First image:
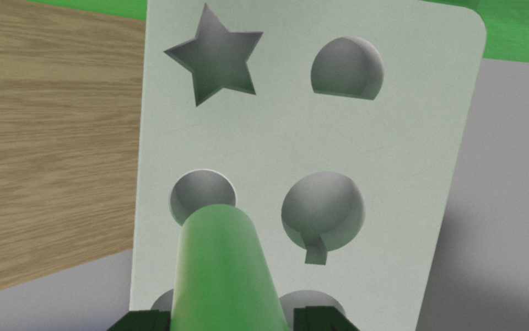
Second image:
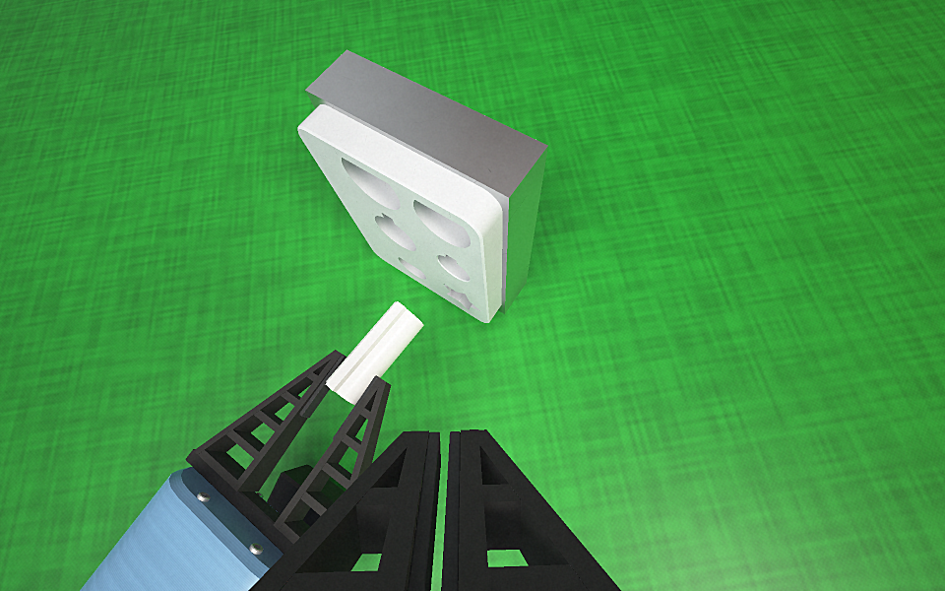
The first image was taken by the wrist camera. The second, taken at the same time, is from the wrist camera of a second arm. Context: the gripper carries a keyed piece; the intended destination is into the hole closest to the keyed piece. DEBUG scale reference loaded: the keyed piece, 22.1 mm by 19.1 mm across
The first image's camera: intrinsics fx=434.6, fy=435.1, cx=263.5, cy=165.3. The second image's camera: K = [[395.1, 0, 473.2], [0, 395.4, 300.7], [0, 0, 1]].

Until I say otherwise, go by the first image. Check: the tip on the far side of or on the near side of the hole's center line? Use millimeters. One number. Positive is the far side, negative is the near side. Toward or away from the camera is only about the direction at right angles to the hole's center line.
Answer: -2

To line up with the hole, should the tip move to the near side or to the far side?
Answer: Far side

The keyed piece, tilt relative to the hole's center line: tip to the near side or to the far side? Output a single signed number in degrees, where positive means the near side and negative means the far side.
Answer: -1

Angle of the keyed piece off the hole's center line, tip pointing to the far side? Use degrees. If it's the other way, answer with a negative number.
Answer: 1

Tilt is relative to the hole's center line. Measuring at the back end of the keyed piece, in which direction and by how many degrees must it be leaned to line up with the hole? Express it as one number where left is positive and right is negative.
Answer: +4°

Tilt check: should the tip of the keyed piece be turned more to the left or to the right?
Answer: right

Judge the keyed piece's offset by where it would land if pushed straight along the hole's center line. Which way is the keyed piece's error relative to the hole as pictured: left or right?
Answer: Right

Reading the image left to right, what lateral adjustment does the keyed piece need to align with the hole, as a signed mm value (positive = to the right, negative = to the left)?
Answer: -5 mm

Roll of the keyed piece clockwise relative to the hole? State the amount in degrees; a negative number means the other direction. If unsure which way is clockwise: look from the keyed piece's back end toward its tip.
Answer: -8

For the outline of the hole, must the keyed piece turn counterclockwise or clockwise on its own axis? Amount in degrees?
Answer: 8 deg clockwise
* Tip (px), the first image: [218, 240]
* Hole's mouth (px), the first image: [203, 201]
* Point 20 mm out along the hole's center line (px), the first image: [199, 227]
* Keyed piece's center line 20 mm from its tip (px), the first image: [223, 282]
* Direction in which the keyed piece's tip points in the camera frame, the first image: [-0.15, -0.25, 0.96]
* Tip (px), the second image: [409, 313]
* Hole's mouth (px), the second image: [453, 268]
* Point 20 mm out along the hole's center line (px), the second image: [430, 298]
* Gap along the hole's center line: 32 mm
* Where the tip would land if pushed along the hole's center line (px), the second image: [445, 265]
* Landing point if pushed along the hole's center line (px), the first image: [220, 197]

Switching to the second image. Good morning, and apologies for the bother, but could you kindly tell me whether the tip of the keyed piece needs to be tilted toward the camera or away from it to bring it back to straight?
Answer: Away

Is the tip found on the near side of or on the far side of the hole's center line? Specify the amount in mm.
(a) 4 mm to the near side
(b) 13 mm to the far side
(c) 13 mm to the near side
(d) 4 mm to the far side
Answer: d

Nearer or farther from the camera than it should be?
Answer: farther
